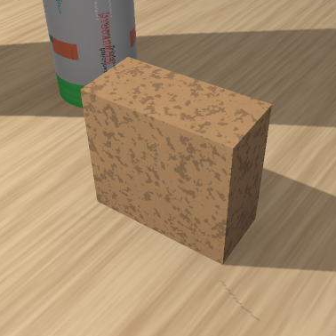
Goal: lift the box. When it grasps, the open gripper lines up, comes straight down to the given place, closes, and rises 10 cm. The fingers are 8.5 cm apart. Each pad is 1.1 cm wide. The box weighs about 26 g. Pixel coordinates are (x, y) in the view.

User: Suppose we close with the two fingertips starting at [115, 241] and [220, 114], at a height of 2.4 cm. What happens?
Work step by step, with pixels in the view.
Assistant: Way in: clear.
The fingers overlap it by 3.4 cm from their tips.
Width at the pads: 2.8 cm
Once gripped, the pads press on it head-on.
Weight: about 26 g
Center of mass: [174, 158], 0.1 cm horizontally from the middle of where it's gripped
The pads can hold that.
Answer: It's held firmly, and lifts cleanly.
